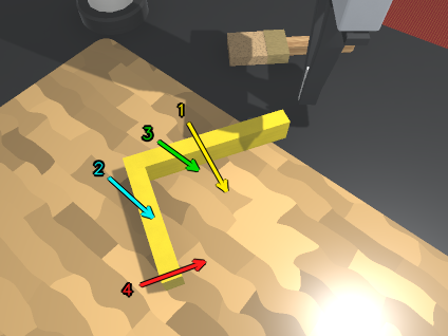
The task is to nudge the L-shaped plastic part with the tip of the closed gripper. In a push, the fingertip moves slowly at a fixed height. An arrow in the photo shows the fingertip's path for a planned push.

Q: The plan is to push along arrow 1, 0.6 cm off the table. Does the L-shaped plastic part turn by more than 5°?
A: Yes.
